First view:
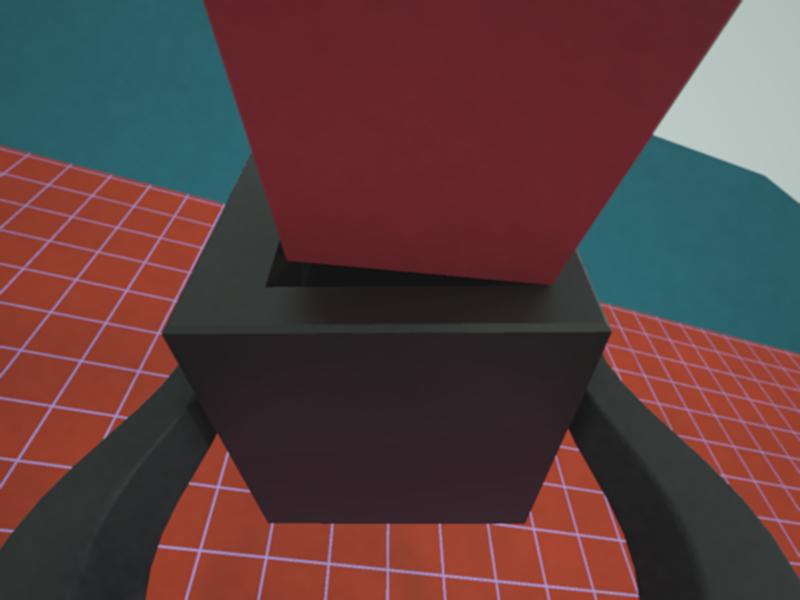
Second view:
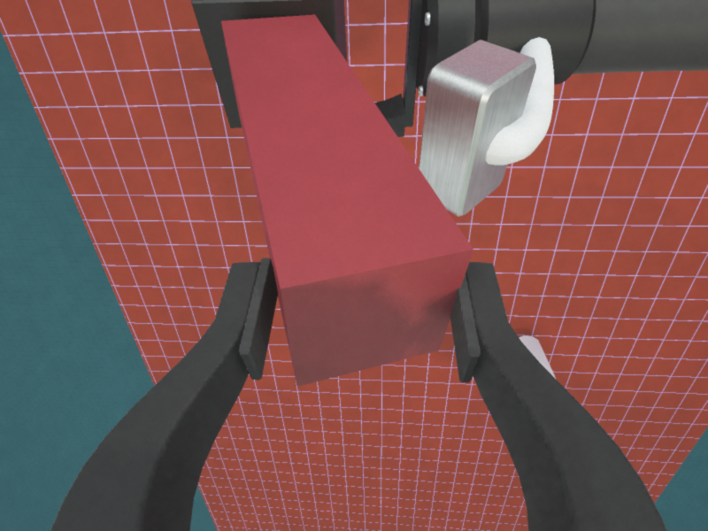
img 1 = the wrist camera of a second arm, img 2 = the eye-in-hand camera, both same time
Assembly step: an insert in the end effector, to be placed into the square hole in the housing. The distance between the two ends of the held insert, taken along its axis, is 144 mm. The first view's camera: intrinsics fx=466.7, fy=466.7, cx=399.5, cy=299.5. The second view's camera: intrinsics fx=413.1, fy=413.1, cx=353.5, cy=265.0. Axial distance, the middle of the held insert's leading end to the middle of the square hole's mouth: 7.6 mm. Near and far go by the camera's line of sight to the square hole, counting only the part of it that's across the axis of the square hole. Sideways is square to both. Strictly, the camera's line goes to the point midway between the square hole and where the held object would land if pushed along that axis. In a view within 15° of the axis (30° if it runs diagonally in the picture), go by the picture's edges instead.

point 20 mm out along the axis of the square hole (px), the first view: (396, 95)
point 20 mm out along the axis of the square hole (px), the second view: (272, 90)
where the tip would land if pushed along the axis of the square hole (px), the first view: (425, 210)
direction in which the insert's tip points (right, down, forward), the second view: [-0.28, -0.71, 0.64]
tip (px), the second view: (274, 66)

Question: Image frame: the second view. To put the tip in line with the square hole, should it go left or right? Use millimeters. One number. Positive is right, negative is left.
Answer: 2.0
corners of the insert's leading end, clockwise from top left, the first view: (327, 82), (537, 102), (552, 284), (286, 260)

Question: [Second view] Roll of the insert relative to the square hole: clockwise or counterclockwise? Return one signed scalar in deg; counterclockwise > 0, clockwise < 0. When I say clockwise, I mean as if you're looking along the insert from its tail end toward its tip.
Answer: -4

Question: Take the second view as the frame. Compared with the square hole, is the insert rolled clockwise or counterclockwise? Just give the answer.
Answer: clockwise

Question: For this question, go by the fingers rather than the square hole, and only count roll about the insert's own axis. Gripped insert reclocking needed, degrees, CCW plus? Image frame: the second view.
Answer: +4°

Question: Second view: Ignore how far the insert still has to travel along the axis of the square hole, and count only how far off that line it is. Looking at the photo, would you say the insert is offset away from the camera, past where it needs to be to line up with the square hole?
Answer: No

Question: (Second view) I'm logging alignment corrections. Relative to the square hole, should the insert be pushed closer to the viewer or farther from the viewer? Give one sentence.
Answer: It should be pushed farther from the viewer.
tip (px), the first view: (426, 172)
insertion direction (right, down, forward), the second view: [0.03, -0.79, 0.61]

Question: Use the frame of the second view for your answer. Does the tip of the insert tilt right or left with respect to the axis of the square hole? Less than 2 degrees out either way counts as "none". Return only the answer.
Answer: left

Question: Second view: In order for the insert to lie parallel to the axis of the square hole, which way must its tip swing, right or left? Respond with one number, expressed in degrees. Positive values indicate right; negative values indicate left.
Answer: 15
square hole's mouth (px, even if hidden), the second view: (278, 68)
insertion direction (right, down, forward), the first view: [0.02, 0.71, 0.70]
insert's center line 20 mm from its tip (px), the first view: (441, 61)
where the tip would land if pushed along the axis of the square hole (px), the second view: (277, 57)
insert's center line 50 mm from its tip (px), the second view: (295, 120)
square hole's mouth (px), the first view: (398, 211)

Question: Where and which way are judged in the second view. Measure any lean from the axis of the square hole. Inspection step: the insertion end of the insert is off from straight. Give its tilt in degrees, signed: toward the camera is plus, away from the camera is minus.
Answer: -11°

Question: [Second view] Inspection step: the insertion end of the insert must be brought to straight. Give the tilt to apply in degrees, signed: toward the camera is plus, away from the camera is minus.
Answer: 11°

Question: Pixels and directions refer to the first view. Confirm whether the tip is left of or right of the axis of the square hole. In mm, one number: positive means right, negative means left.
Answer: 4.8

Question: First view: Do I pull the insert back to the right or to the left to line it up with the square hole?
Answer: left

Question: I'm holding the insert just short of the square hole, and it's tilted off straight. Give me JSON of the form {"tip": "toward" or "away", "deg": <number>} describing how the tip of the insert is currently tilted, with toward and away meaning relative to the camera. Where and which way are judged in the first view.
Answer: {"tip": "away", "deg": 18}

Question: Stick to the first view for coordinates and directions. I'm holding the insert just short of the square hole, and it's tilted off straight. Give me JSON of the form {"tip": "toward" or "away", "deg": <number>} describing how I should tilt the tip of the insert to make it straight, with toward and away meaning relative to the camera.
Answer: {"tip": "toward", "deg": 18}
